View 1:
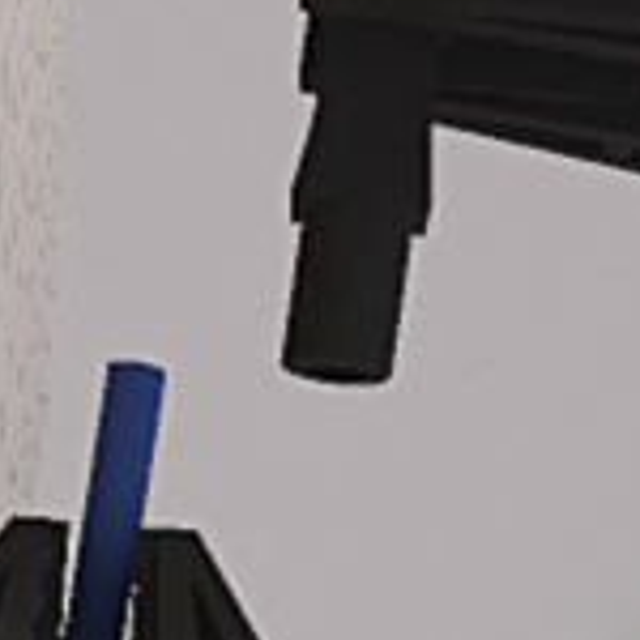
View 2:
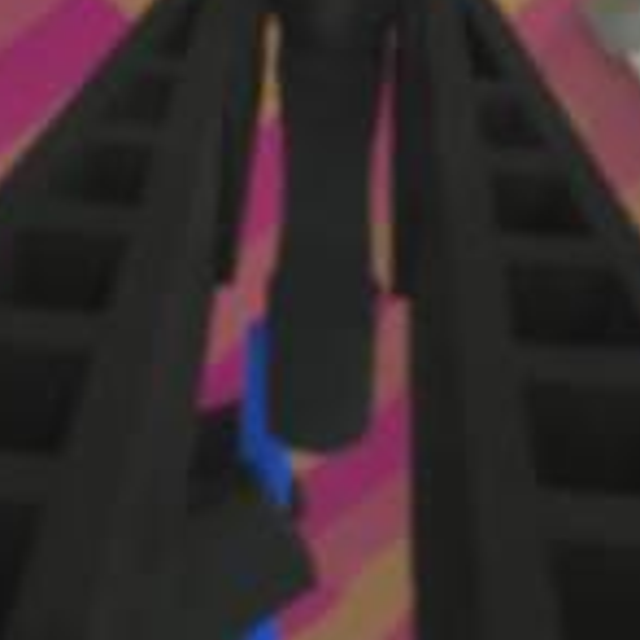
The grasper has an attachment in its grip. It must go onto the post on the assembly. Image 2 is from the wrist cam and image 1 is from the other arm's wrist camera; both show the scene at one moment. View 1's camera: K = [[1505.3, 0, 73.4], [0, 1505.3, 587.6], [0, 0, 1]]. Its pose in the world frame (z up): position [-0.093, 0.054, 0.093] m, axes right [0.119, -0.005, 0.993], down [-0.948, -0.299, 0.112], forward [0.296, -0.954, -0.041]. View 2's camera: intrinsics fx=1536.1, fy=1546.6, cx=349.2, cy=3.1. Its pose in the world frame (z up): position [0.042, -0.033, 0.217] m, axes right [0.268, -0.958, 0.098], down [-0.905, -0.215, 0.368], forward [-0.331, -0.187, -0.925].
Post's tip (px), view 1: [137, 368]
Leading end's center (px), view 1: [335, 373]
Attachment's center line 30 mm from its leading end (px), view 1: [385, 32]
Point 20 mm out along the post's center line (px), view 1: [174, 138]
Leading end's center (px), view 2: [317, 420]
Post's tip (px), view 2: [272, 332]
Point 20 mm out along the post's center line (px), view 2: [283, 150]
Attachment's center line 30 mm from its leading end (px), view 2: [330, 111]
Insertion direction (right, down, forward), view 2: [-0.07, 0.91, 0.40]
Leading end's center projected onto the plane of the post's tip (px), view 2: [315, 447]
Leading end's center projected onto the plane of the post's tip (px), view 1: [330, 406]
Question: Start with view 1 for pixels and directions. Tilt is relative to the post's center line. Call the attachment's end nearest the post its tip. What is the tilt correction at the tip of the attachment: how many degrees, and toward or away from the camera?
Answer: 2° toward the camera
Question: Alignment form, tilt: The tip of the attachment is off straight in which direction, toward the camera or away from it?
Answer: The tip is off straight by 2° away from the camera.
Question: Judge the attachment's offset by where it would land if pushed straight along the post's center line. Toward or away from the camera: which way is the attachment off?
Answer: Away from the camera
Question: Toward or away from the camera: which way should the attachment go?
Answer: Toward the camera
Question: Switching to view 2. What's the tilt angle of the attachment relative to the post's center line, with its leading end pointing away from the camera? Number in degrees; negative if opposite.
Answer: 0
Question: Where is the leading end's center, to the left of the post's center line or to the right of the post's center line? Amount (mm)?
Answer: Right, 5 mm
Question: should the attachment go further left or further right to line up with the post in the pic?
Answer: further left
